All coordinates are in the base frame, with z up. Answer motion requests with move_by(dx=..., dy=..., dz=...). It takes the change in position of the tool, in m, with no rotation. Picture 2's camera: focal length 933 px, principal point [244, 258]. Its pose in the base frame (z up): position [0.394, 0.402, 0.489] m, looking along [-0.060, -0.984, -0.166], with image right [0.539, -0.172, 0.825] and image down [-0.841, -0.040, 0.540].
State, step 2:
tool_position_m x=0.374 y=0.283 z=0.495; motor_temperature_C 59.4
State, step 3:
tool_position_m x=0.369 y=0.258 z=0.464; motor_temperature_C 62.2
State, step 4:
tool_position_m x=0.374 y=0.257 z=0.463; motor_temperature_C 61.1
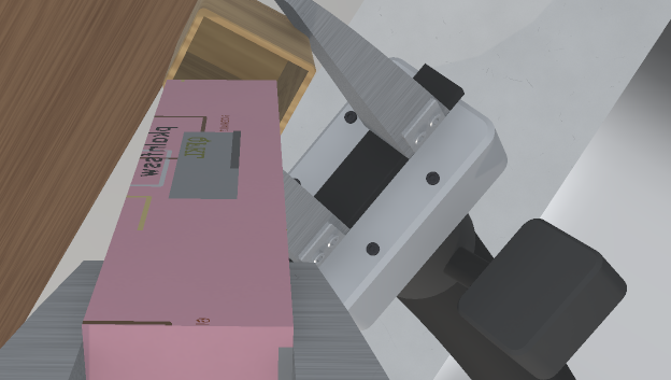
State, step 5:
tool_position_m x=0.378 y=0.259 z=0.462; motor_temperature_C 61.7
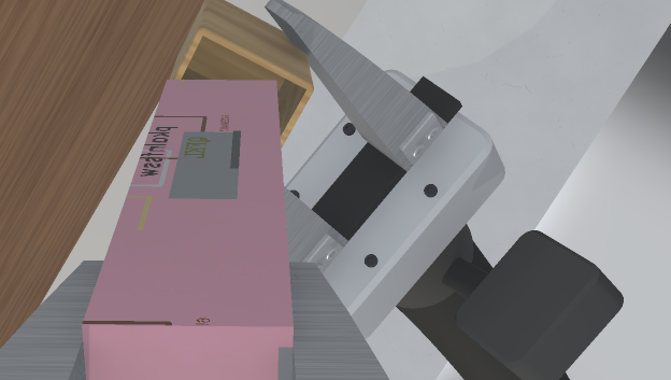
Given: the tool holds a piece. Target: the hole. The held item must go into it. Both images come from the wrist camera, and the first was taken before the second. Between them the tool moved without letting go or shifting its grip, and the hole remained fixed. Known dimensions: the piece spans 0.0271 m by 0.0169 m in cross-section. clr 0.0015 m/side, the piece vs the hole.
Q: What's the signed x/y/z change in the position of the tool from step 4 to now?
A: x=0.004 y=0.002 z=-0.001
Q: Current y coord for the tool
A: 0.259 m
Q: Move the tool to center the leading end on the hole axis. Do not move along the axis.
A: move_by(dx=0.003, dy=0.000, dz=0.003)
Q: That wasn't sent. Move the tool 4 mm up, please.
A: move_by(dx=0.000, dy=0.000, dz=0.004)
